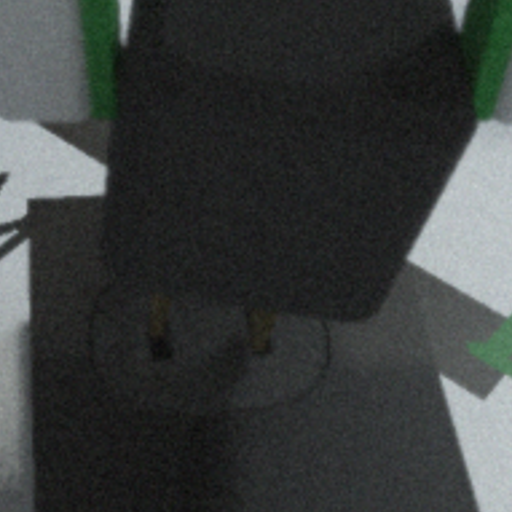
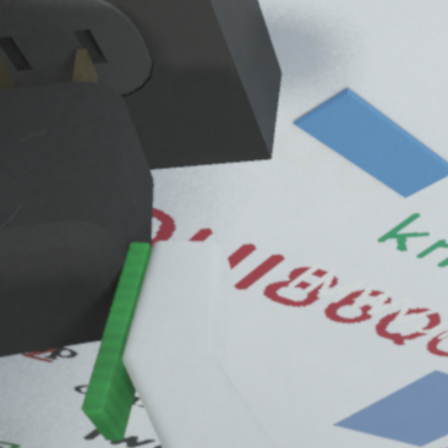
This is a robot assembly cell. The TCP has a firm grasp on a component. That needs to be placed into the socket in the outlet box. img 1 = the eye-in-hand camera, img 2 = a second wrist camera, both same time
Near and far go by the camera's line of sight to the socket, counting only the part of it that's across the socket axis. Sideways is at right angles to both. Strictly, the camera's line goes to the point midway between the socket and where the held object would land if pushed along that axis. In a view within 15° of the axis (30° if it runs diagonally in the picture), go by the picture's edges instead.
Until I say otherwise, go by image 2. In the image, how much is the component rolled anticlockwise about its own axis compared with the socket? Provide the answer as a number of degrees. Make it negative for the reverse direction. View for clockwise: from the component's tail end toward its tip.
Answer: -7
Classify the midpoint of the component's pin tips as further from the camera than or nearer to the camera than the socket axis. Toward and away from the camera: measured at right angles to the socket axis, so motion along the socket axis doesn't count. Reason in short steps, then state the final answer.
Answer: Image 2: tip at (46, 66), socket at (52, 50)
Image 1: tip at (206, 325), socket at (209, 334)
Let g be the gap along the axis, d the offset away from image 2's camera, and s the offset to the right in image 2
s ≈ 0.0 mm
In image 2 it looks 2.8 mm out along the axis: 0.74 g + 0.67 d = 2.8
In image 1 it looks 1.0 mm out along the axis: 0.63 g - 0.69 d - 0.36 s = 1.0
Solving: g = 2.8 mm, d = 1.1 mm
Answer: Further
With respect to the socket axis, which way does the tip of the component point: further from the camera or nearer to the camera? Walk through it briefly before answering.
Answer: If it were straight, the component would be seen about 49° from end-on
It's seen about 44° from end-on
Its tail end leans 49 - 44 = 5° nearer to the camera, so its tip points further from the camera
Answer: Further
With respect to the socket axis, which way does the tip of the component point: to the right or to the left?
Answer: Left
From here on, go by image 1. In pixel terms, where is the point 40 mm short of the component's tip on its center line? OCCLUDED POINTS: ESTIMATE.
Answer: (297, 49)
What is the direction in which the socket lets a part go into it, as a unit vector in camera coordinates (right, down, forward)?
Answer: [-0.04, 0.54, 0.84]
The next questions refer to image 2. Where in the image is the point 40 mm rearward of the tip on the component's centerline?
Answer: (8, 279)
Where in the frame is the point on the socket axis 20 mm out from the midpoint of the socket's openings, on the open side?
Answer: (14, 145)
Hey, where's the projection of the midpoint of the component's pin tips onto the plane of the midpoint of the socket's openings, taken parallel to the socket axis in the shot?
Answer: (51, 54)
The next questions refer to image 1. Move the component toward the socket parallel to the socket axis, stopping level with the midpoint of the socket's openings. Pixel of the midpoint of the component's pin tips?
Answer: (205, 339)
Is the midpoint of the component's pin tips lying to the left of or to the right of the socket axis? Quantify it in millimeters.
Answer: Left, 0.5 mm
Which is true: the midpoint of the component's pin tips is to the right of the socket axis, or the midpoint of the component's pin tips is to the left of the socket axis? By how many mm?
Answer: Left, 0.5 mm
